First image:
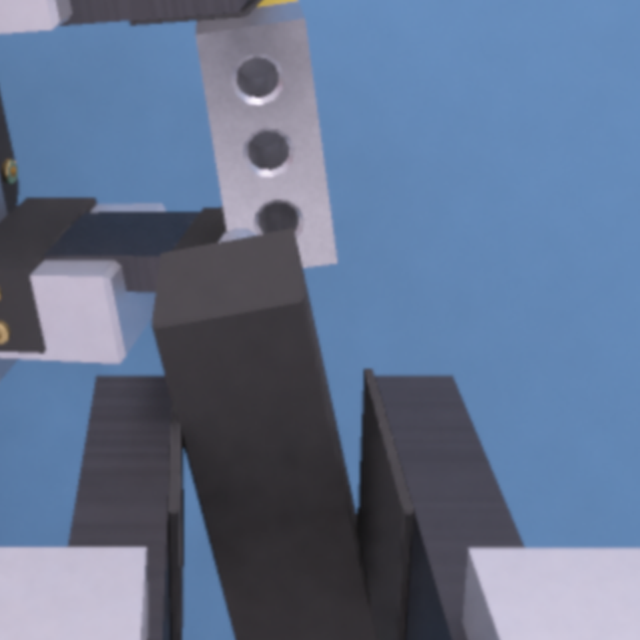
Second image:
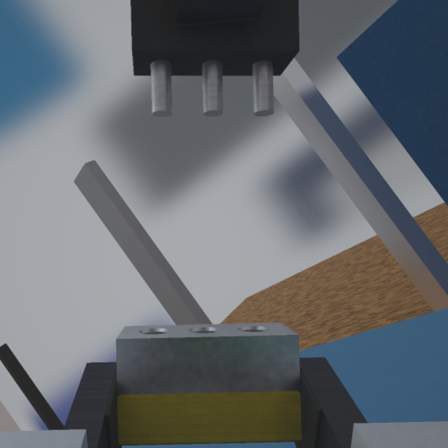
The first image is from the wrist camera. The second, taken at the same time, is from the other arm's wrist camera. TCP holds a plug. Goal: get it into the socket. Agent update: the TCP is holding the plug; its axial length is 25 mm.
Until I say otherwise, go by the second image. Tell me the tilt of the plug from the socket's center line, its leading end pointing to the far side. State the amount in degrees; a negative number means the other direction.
+1

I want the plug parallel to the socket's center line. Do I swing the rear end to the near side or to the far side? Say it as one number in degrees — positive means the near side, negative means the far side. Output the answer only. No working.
-1

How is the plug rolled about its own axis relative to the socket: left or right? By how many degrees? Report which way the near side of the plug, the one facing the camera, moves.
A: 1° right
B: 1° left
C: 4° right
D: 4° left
C

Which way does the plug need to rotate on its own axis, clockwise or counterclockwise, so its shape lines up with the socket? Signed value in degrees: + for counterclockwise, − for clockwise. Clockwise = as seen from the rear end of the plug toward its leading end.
-4

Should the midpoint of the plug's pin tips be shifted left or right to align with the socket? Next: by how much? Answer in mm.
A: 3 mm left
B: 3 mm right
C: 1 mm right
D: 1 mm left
A

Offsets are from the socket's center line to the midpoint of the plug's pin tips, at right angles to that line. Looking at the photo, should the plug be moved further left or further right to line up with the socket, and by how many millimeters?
Further left, 3 mm

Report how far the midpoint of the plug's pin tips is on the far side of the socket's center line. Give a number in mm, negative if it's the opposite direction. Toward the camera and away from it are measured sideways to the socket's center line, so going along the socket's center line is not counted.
-3

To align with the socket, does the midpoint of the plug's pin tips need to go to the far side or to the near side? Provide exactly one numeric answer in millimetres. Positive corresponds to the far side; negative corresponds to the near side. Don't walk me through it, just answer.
+3

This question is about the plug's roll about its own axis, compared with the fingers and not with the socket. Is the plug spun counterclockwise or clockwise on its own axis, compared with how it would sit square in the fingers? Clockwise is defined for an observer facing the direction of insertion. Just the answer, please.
counterclockwise
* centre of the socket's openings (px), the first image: (268, 152)
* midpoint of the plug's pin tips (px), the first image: (263, 345)
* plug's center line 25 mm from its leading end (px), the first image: (271, 494)
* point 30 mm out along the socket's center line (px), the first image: (280, 234)
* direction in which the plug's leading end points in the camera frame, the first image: [0.05, -0.29, 0.96]
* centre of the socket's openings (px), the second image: (204, 330)
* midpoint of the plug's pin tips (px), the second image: (213, 113)
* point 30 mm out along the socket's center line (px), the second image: (201, 206)
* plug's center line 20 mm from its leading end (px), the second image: (211, 27)
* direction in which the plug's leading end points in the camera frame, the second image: [0.03, 1.00, 0.01]
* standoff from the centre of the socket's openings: 51 mm
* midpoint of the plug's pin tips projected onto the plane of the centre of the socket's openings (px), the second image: (218, 332)
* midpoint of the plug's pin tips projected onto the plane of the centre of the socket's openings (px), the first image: (247, 173)
